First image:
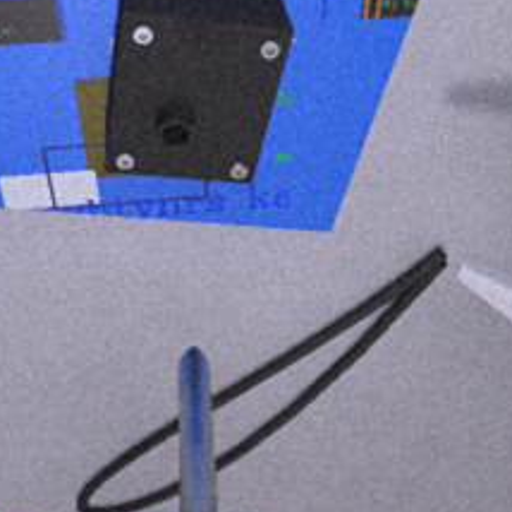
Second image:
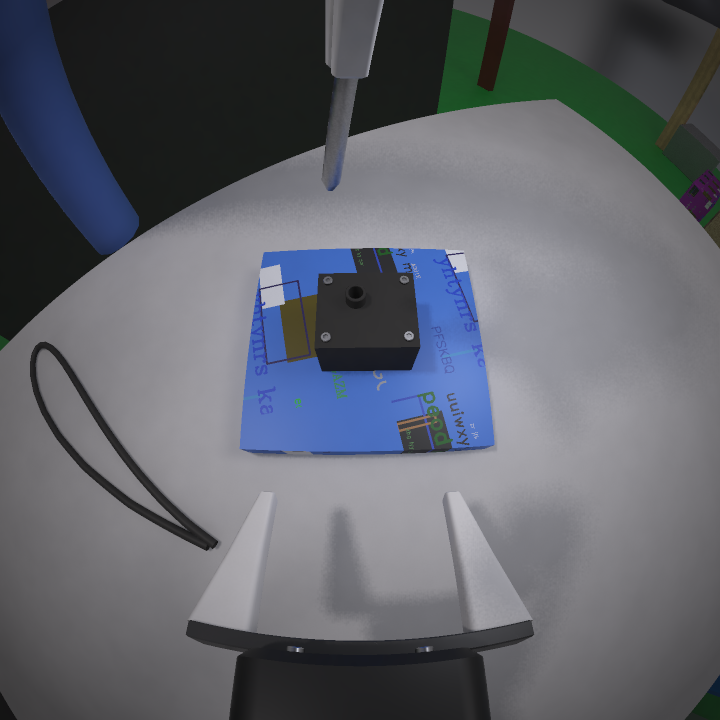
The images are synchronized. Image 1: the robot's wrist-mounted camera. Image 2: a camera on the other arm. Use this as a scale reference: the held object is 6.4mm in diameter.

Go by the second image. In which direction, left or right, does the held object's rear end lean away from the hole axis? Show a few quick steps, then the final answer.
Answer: Leading end at x=330, y=189
30 mm back along its center line: x=341, y=109
If it were straight, that would be at x=323, y=112
The difference has a component of 18.2 px right
At about 3.57 px/mm, that's 18.2 / 3.57 = 5.1 mm
Its rear end leans asin(5.1 / 30) = 10° that way, so its leading end points left
Final answer: Right
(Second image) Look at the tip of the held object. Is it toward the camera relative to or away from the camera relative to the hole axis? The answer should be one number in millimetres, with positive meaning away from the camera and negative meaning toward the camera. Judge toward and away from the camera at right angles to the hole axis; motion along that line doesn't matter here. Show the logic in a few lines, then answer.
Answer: The second image: leading end at x=330, y=189, hole at x=355, y=292
The first image: leading end at x=193, y=351, hole at x=175, y=136
Let g be the gap along the axis, d the offset away from the second image's camera, and s the offset to the right in the second image
s ≈ -7.7 mm
In the second image it looks 36.1 mm out along the axis: 0.55 g + 0.84 d + 0.03 s = 36.1
In the first image it looks 45.6 mm out along the axis: 0.59 g - 0.14 d - 0.8 s = 45.6
Solving: g = 66.7 mm, d = -0.4 mm
Final answer: -0.4
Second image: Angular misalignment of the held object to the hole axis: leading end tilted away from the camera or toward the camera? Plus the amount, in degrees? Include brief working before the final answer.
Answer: If it were straight, the held object would be seen about 51° from end-on
It's seen about 55° from end-on
Its rear end leans 55 - 51 = 4° away from the camera, so its leading end points toward the camera
Final answer: Toward, 4 degrees
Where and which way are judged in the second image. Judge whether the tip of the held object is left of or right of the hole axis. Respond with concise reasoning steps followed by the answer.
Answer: Leading end at x=330, y=189, hole at x=355, y=292
Gap along the axis ≈ 67.4 mm
Pushed straight in, it lands at x=340, y=294
Its miss has a component of 15.3 px left
Scale that way ≈ 2.0 px/mm
Offset = 15.3 / 2.0 = 7.6 mm
Final answer: Left
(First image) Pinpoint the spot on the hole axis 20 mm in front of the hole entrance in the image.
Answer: x=180, y=182
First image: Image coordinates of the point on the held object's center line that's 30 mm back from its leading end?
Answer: x=197, y=464
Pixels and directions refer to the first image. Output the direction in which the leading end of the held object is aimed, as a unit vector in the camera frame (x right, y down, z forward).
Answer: [-0.03, -0.50, 0.87]
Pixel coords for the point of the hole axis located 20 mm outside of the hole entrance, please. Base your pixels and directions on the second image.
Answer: x=354, y=268
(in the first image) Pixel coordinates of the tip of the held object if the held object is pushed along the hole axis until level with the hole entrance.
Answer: x=175, y=158
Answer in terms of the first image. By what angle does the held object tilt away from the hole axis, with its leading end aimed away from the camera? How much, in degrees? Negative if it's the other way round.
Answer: 10
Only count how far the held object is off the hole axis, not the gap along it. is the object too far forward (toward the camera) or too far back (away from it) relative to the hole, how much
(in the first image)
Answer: too far back, 7.6 mm
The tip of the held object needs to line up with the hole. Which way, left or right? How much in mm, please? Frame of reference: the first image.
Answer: Right, 0.8 mm
